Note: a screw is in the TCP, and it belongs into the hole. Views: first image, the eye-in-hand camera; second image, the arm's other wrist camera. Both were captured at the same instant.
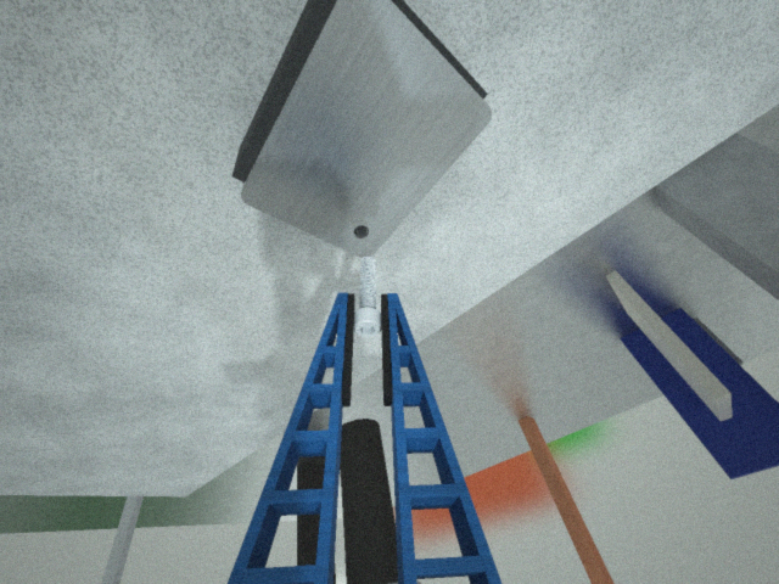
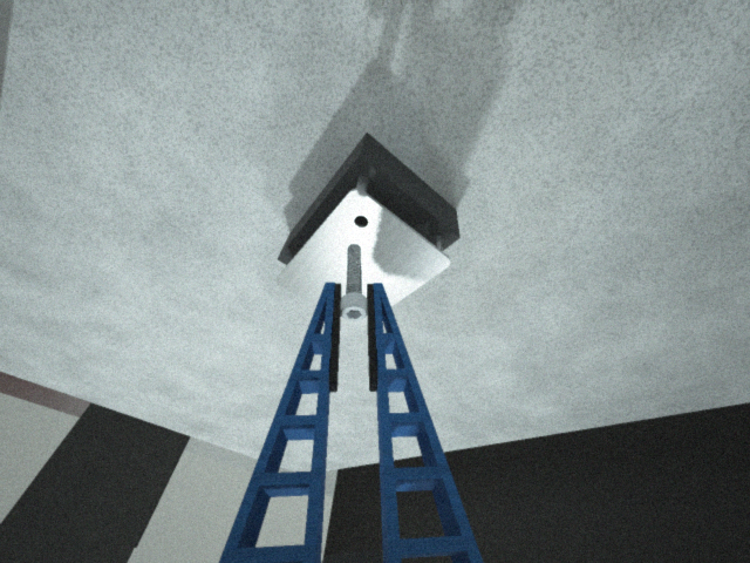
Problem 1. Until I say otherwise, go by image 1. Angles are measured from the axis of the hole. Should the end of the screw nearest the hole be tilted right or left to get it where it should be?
left

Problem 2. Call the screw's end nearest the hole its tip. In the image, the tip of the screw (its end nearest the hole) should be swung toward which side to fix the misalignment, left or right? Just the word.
left

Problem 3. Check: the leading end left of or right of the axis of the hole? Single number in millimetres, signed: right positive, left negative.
0
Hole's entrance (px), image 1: (361, 232)
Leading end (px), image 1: (368, 261)
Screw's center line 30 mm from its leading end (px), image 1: (367, 320)
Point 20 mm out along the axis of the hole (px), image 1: (367, 262)
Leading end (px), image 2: (354, 248)
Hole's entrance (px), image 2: (361, 221)
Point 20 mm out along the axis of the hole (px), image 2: (354, 250)
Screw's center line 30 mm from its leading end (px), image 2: (354, 305)
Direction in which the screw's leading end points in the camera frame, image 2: [-0.05, -0.73, 0.68]
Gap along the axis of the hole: 19 mm
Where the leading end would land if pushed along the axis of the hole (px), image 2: (360, 221)
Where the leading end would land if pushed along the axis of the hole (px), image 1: (361, 232)

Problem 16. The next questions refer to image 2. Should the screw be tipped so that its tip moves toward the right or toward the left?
Its tip should move toward the right.

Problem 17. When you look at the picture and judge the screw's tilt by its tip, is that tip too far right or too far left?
The tip is too far left.
